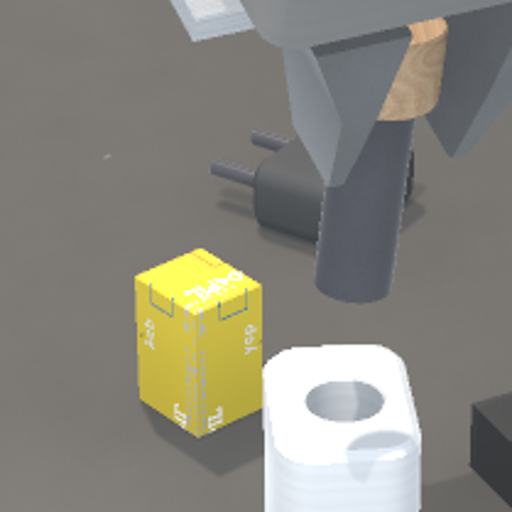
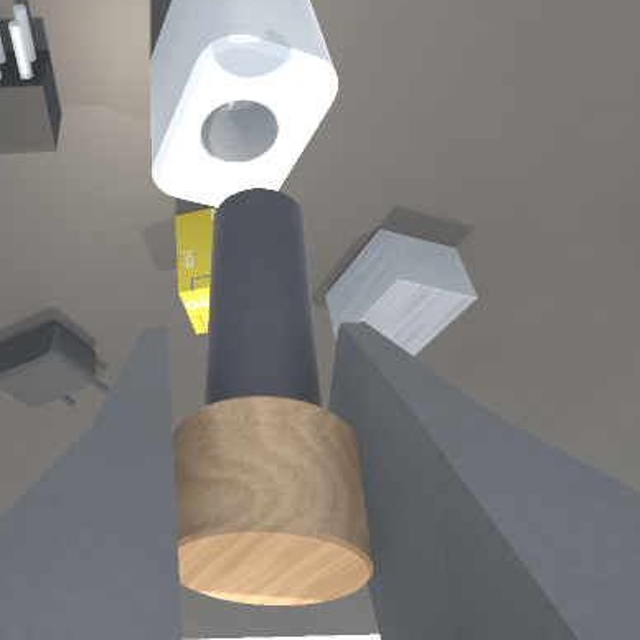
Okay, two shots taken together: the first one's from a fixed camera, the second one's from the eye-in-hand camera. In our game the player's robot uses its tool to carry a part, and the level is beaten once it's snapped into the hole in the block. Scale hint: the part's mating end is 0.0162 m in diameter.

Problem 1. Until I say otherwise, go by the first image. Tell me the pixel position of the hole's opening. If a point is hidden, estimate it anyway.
(344, 399)
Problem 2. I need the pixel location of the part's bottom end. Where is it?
(352, 283)
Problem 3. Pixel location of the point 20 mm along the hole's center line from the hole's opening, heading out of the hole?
(345, 317)
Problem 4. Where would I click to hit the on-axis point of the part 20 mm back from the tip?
(363, 196)
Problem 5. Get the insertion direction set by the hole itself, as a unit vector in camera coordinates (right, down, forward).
[0.03, 0.81, 0.59]
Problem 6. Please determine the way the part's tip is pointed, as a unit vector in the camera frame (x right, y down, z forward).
[-0.08, 0.81, 0.58]
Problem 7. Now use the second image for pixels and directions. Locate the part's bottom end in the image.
(258, 222)
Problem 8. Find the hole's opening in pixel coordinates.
(239, 134)
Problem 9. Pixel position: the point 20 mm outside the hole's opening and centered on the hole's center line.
(249, 198)
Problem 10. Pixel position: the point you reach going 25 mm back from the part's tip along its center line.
(260, 334)
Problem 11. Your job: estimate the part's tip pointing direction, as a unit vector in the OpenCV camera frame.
[0.08, -0.71, 0.70]
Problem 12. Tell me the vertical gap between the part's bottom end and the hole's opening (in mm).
30 mm
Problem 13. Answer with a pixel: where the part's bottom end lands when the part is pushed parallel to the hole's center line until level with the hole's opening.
(241, 120)
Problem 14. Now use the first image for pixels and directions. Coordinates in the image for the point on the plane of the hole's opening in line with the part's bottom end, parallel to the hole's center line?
(351, 407)
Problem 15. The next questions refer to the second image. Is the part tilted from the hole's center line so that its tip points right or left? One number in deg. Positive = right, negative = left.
5
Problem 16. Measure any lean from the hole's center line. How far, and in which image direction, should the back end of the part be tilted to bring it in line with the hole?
5° to the right
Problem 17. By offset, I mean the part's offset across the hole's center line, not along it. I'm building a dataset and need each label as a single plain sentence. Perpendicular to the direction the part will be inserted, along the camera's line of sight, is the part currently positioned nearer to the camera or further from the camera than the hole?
It is positioned nearer to the camera.
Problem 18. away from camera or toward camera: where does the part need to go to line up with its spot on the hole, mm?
away from camera, 3 mm
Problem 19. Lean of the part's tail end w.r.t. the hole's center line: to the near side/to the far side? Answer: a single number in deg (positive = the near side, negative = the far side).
3
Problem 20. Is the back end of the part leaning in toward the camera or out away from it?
toward
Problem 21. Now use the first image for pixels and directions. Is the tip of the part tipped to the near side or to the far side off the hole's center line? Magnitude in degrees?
Near side, 1°
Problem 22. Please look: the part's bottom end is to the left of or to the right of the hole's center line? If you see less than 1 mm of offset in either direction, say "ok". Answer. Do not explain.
Right
